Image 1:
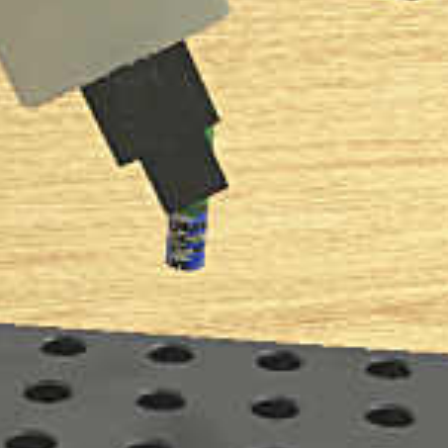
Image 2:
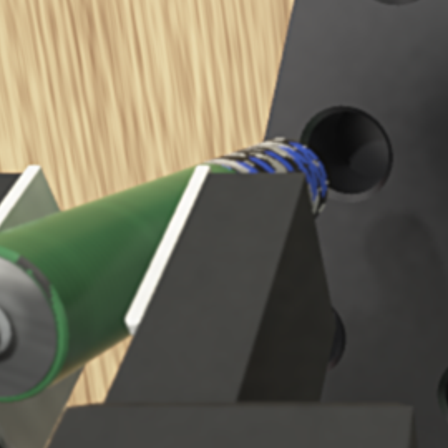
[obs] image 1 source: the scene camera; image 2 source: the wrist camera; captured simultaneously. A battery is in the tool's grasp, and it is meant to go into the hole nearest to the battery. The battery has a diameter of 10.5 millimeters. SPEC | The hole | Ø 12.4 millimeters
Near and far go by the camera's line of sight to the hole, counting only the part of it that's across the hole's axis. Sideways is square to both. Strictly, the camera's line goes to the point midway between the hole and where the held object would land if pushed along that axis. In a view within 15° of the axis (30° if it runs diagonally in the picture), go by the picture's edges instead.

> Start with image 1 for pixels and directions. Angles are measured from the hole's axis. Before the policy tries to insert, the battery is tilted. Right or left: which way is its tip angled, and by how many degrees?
Left, 2 degrees
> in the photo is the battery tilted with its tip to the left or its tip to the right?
left
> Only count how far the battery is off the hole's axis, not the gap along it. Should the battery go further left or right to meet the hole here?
left
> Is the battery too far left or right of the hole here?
right
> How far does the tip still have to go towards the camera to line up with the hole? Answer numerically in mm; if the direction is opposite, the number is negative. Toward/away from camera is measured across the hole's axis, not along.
-2
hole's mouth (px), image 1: (170, 353)
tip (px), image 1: (184, 264)
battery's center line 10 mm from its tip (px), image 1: (187, 229)
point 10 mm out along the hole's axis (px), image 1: (171, 319)
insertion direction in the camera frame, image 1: [-0.03, 0.93, 0.37]
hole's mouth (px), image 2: (345, 154)
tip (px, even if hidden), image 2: (284, 184)
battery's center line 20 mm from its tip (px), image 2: (191, 228)
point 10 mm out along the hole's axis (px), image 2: (318, 169)
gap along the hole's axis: 27 mm
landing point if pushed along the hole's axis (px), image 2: (364, 139)
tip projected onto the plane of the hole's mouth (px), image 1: (180, 357)
